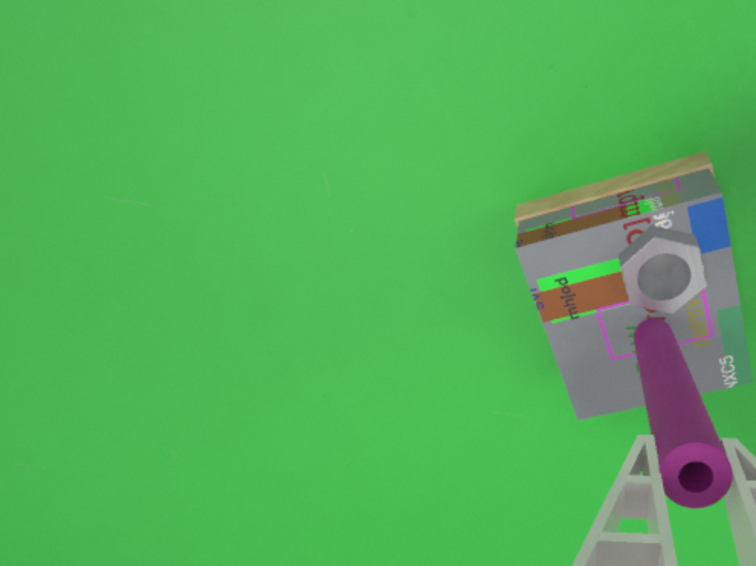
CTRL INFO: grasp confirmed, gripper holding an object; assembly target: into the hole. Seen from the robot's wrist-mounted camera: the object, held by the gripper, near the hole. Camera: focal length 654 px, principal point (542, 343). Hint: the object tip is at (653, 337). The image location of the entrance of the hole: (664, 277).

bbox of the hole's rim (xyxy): [637, 253, 691, 300]
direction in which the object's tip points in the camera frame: [0.09, -0.25, 0.96]
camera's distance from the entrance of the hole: 25.0 cm
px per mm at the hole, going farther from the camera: 2.3
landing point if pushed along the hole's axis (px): (652, 333)
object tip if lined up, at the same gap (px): (664, 281)
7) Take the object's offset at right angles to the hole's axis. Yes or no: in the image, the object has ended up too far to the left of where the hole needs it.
Yes
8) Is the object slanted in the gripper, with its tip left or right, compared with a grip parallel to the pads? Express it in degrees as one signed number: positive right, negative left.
2
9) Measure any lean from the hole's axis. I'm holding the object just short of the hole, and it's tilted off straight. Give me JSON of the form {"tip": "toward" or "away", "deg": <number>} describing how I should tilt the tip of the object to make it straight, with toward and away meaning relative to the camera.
{"tip": "toward", "deg": 19}
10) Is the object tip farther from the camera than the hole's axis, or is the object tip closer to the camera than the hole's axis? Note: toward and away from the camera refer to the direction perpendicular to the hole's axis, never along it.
farther
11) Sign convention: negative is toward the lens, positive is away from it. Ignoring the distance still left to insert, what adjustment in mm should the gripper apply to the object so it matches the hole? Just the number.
-23.5
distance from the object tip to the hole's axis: 25.2 mm
